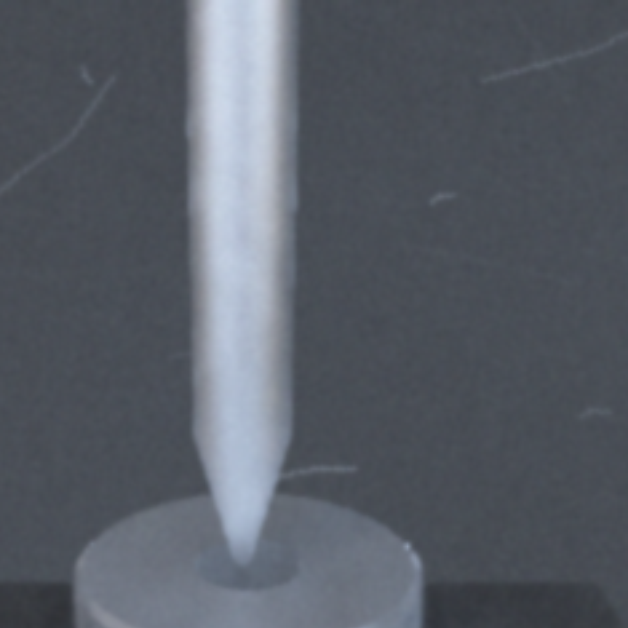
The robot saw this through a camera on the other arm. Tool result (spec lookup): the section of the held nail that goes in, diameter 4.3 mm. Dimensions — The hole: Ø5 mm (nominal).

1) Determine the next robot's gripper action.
It's lined up and straight, so guide it straight in.
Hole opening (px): [248, 564]
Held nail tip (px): [242, 561]
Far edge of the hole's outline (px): [248, 540]
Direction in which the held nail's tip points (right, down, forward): [0.00, 0.84, 0.55]
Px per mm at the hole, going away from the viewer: 10.0
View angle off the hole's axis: 62°
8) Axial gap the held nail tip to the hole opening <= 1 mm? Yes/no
Yes
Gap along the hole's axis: 0.2 mm
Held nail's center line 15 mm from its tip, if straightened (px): [241, 242]
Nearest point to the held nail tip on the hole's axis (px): [248, 561]
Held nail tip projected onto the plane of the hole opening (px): [242, 564]
